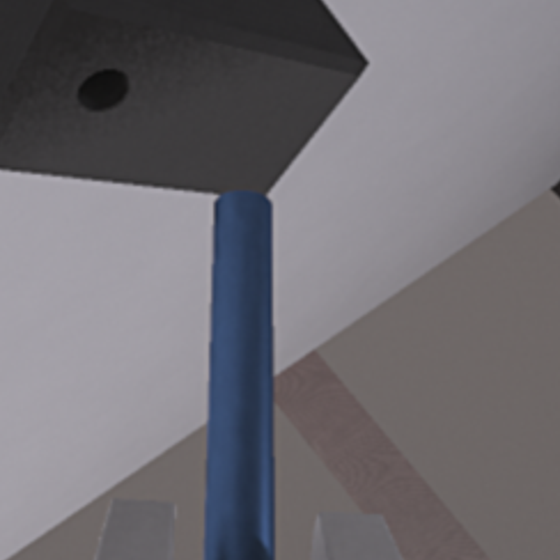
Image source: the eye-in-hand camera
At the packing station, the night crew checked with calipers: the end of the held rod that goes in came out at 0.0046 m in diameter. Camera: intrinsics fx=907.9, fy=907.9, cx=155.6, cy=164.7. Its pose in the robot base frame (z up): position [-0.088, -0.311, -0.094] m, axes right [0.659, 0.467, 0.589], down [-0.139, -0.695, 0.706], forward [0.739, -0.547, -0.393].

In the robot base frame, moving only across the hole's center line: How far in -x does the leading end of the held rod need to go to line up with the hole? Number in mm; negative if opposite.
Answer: 5.2

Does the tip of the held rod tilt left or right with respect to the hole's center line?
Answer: right

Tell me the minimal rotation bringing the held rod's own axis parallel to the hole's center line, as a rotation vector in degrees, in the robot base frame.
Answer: [-19, 15, -7]

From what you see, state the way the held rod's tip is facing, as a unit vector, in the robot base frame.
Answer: [0.54, 0.34, -0.77]

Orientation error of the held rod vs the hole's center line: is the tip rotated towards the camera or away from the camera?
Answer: towards

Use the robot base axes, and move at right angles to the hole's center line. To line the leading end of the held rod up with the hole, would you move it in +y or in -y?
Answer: -y

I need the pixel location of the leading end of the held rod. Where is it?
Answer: [242, 204]

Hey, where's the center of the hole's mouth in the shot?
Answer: [104, 91]

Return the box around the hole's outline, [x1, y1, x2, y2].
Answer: [78, 70, 130, 111]

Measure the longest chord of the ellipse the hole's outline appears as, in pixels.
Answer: 55 px

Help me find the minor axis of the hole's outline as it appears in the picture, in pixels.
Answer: 38 px

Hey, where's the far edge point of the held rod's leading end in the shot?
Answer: [249, 218]

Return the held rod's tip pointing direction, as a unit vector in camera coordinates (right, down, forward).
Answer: [0.06, -0.86, 0.51]

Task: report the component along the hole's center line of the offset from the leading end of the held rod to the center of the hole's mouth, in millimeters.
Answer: 16.1 mm

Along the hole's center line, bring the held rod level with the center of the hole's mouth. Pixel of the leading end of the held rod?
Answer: [172, 72]
